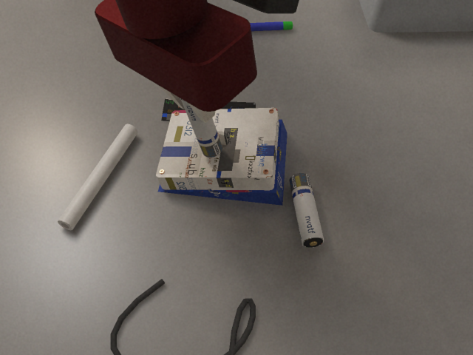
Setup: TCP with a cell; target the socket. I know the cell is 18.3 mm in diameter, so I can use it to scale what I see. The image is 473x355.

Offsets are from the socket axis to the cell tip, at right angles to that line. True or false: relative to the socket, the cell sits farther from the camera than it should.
False
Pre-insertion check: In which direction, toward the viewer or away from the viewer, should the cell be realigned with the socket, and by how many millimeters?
Away from the viewer, 14.8 mm
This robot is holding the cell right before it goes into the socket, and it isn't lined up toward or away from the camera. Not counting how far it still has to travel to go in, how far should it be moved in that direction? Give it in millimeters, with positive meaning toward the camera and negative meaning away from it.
-14.8 mm
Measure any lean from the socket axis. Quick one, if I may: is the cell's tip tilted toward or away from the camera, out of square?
Toward
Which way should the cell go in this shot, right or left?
It should go right.
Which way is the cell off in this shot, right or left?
It's off to the left.
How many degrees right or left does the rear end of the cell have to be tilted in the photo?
3° right.
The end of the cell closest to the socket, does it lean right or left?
It leans right.
